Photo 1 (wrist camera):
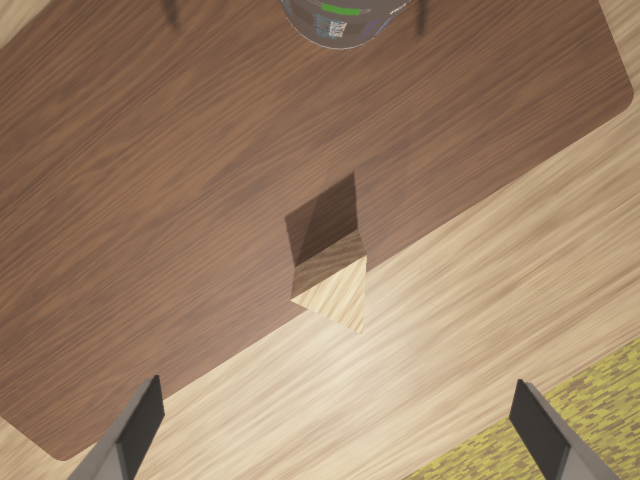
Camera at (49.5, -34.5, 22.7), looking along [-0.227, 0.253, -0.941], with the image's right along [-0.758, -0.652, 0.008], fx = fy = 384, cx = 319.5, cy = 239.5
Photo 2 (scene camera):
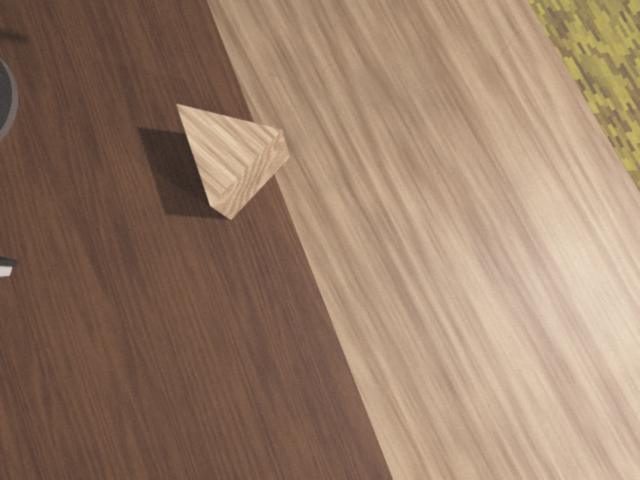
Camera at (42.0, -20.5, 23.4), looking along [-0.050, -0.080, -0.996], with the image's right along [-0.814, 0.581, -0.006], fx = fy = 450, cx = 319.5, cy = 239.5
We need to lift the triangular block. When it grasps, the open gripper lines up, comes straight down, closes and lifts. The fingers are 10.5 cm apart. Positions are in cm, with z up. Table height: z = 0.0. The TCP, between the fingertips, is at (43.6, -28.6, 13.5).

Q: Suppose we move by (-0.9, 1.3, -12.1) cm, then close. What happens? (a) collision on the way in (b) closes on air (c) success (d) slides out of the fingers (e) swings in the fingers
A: c
